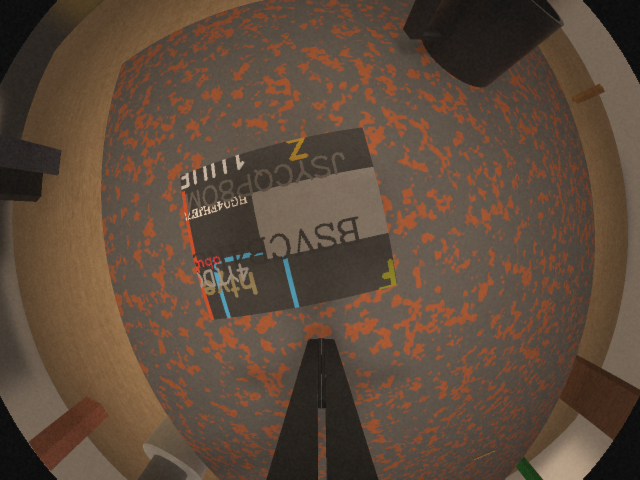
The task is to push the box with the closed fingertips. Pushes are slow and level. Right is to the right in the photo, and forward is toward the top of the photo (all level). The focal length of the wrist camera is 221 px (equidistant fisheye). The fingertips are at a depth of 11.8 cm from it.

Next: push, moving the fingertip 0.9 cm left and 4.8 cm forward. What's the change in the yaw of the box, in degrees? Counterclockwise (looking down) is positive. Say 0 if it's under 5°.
0

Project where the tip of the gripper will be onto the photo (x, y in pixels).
(304, 263)
